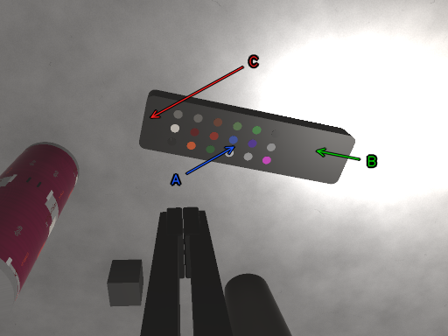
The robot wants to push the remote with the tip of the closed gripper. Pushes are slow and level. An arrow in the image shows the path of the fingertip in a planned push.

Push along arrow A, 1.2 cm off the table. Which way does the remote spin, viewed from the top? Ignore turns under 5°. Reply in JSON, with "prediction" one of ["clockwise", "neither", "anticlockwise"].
{"prediction": "clockwise"}
